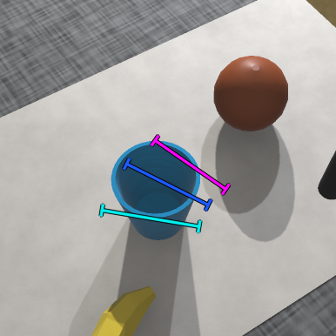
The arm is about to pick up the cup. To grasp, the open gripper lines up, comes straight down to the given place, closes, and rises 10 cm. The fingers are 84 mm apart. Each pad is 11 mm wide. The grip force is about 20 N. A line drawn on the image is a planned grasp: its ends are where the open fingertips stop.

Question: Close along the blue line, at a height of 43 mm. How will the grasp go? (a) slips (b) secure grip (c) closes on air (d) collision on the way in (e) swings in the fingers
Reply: b
